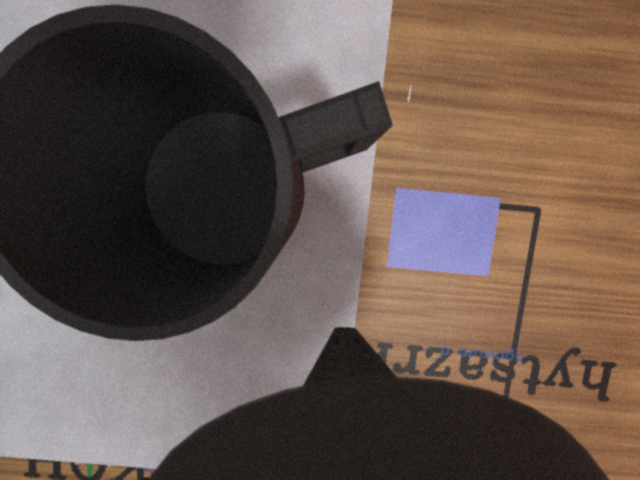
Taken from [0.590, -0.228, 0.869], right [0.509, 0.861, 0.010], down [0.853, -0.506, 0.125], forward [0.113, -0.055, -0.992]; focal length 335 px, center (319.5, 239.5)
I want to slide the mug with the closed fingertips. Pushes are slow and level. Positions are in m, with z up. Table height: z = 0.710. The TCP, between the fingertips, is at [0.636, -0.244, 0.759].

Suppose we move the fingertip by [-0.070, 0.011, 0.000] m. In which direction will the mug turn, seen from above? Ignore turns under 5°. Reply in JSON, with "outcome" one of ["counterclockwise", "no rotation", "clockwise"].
{"outcome": "counterclockwise"}

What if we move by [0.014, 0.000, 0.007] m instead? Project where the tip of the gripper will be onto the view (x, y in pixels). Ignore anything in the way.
[367, 381]

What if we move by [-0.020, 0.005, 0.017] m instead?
[329, 296]
